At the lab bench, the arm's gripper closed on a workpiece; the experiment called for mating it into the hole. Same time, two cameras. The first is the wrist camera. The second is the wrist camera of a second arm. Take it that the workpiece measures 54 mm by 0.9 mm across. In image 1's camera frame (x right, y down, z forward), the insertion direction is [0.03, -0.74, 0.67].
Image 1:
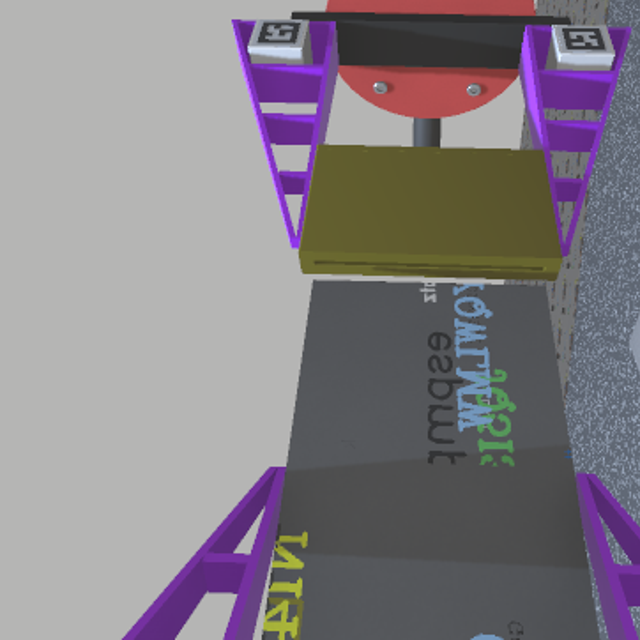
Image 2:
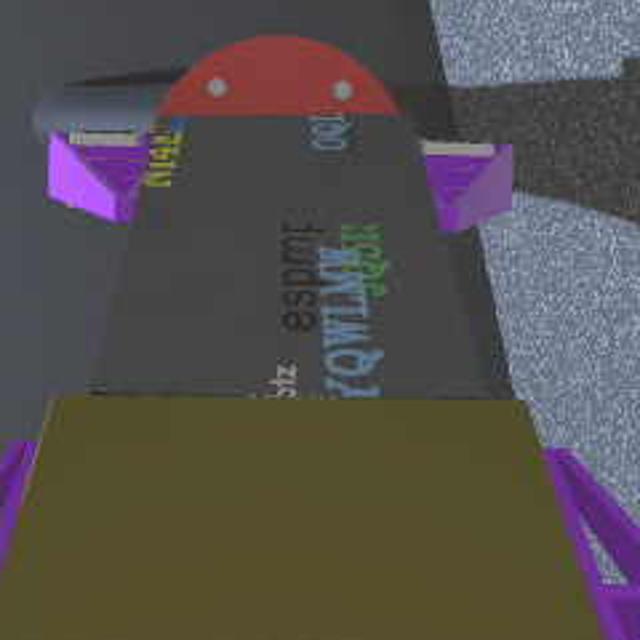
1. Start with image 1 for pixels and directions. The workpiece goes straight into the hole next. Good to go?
Yes. It's lined up and straight, so guide it straight in.
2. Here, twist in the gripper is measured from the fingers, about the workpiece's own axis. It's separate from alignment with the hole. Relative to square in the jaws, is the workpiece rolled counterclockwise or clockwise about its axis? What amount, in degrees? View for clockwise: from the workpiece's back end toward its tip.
2° clockwise
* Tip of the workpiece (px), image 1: (428, 283)
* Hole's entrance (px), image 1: (429, 266)
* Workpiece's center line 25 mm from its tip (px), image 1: (429, 380)
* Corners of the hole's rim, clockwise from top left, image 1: (319, 261), (540, 267), (539, 271), (319, 264)
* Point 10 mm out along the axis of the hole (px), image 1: (429, 300)
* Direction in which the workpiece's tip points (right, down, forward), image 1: [0.03, -0.74, 0.67]
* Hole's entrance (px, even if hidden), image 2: (286, 423)
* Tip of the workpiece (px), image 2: (285, 396)
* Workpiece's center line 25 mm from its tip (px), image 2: (284, 286)
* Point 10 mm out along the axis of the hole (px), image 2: (285, 371)
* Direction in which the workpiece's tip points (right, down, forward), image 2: [-0.06, 0.41, -0.91]
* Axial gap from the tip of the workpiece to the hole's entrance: 5 mm
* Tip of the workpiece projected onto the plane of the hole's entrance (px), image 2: (285, 423)
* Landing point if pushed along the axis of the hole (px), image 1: (428, 266)
